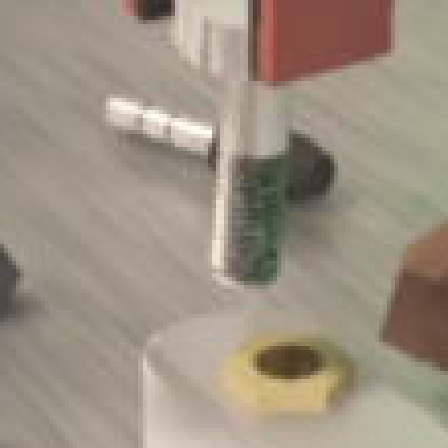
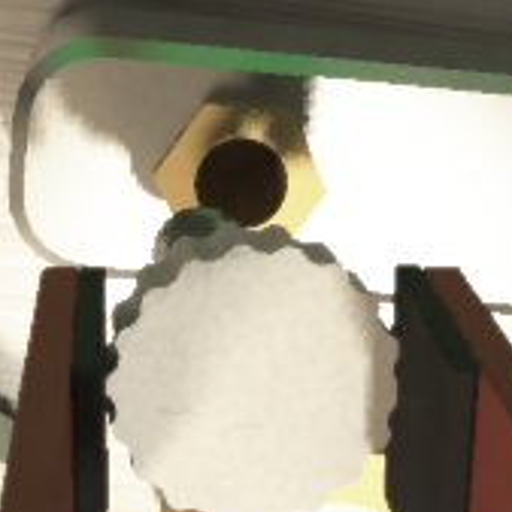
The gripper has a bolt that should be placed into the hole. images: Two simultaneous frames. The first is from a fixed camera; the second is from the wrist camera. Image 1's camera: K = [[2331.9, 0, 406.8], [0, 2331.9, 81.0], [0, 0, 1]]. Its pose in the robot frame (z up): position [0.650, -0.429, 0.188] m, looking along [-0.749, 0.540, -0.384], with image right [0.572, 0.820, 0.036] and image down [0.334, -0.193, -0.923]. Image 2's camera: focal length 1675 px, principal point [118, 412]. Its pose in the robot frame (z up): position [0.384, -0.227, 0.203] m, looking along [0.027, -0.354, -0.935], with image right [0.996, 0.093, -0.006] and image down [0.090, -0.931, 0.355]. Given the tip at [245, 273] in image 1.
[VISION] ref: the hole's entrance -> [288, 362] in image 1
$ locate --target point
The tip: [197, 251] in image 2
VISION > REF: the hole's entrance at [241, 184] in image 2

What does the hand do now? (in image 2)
Swing the bolt's back end 3.9° left, pivoting on its tip. Move the bolt 5 mm right and 4 mm up in the image. Then push it straight in.
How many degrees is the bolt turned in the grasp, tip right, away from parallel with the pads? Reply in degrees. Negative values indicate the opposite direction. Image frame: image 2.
-3.9
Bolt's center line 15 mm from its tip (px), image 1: [252, 181]
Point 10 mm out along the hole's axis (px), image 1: [290, 301]
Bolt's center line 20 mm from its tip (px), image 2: [220, 305]
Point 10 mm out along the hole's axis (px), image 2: [247, 206]
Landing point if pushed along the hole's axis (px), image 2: [192, 219]
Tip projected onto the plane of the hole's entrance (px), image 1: [245, 355]
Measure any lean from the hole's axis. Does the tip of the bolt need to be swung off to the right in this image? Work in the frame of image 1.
Yes.
